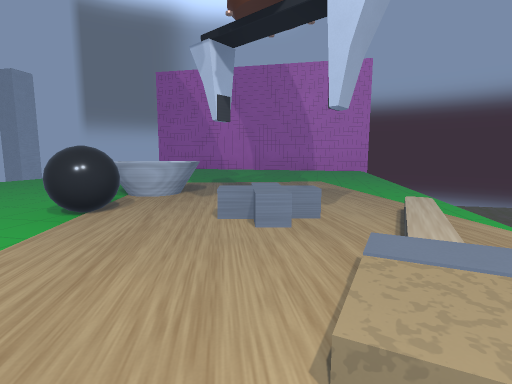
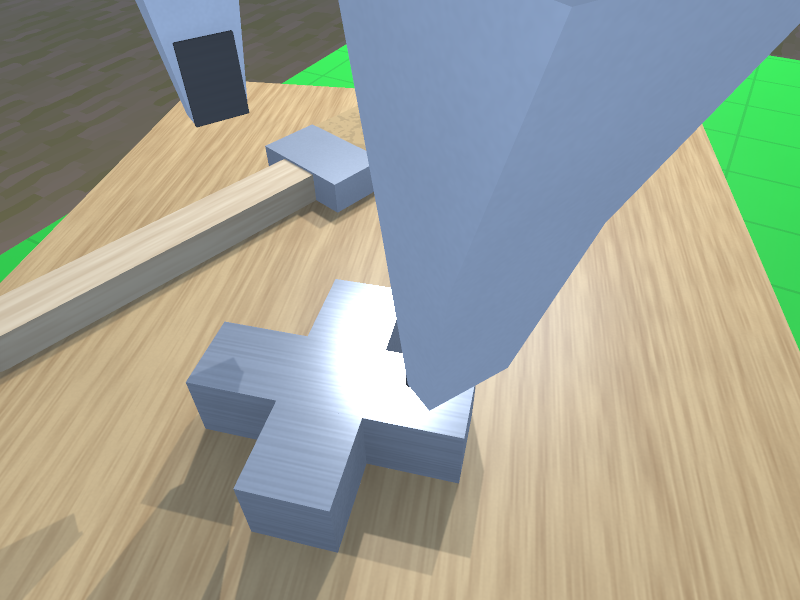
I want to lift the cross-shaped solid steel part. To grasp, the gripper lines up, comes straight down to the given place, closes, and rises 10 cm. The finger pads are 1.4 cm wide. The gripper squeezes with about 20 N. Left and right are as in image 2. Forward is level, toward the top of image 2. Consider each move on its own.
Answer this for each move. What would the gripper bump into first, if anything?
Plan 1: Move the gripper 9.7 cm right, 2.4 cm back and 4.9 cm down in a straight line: The ball
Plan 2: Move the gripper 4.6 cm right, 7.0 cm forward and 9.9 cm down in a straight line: The table
